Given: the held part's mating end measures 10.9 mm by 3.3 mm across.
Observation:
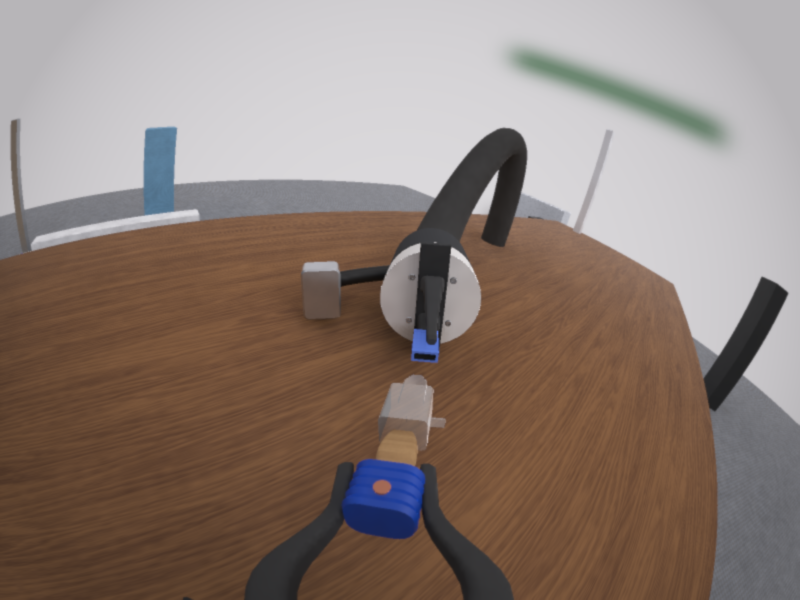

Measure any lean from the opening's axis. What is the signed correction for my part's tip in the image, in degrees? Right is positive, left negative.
-5°
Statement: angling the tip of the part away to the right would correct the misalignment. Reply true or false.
false
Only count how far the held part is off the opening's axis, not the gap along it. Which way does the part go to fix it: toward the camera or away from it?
Toward the camera, 3.8 mm.
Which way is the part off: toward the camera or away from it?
Away from the camera, 3.8 mm.
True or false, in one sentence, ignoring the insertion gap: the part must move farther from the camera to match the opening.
False, it must not move farther from the camera.
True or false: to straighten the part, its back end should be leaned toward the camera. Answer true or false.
false
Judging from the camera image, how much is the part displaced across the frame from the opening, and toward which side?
3.2 mm toward the left
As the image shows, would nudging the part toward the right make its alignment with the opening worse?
No
